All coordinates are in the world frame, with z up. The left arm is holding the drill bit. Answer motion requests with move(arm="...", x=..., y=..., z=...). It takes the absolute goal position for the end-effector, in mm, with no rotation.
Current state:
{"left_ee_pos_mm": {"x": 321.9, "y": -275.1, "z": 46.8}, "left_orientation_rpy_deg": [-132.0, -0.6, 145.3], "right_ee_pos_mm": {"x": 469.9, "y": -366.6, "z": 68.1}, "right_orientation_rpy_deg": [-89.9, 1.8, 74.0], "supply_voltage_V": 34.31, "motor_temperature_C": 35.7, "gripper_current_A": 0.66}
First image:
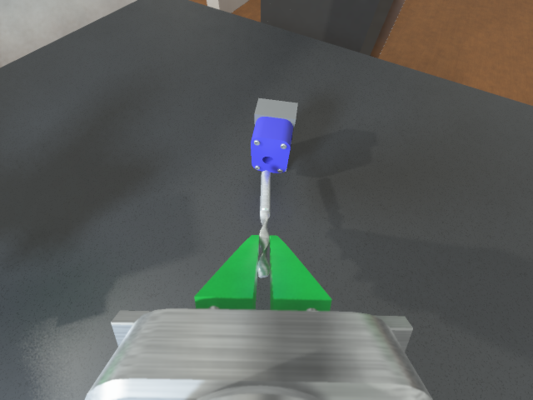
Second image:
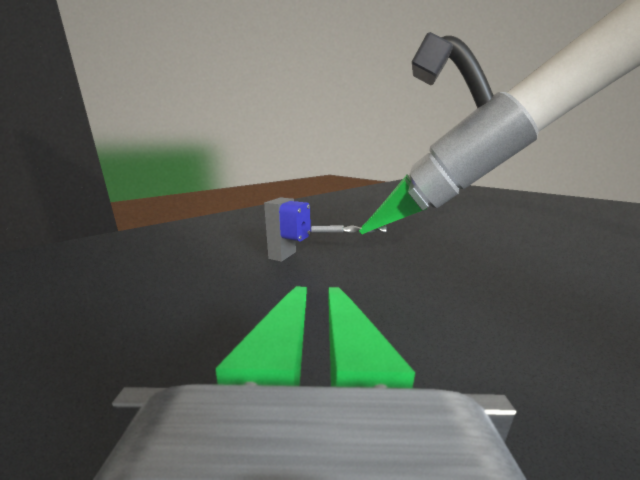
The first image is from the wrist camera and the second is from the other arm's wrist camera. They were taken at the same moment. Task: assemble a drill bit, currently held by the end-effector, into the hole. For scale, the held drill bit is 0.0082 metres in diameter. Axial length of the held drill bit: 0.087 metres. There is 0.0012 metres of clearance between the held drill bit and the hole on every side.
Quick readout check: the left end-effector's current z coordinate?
46.8 mm

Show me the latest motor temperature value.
35.7 C
